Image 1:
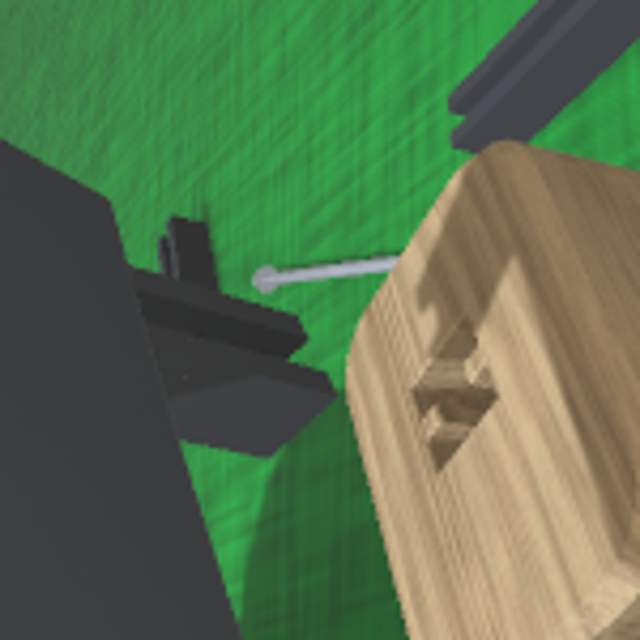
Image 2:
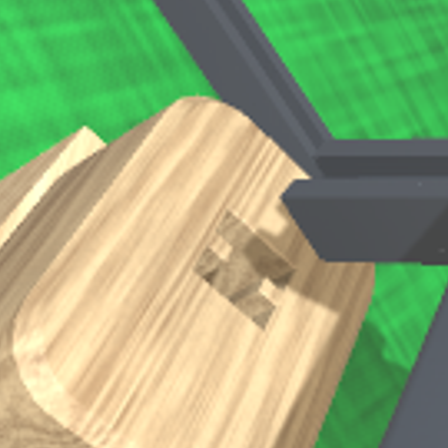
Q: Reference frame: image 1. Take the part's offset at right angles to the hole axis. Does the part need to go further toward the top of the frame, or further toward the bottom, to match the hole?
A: Further toward the top
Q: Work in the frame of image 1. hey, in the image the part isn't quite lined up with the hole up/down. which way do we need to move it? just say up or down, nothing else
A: up
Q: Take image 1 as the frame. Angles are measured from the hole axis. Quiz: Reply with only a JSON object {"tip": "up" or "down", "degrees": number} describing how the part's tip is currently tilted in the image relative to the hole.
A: {"tip": "down", "degrees": 2}
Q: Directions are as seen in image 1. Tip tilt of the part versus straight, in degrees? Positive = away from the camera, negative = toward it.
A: +23°
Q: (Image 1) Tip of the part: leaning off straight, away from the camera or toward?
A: Away
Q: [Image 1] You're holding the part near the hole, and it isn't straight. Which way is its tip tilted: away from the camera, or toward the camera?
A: away
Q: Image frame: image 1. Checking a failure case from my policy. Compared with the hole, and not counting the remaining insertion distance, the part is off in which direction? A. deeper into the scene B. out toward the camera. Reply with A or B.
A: A
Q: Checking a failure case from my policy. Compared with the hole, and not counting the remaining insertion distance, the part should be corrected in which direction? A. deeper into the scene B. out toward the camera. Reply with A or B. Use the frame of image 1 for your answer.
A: B
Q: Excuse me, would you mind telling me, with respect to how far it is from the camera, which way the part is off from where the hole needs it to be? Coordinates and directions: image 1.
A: Too far from the camera
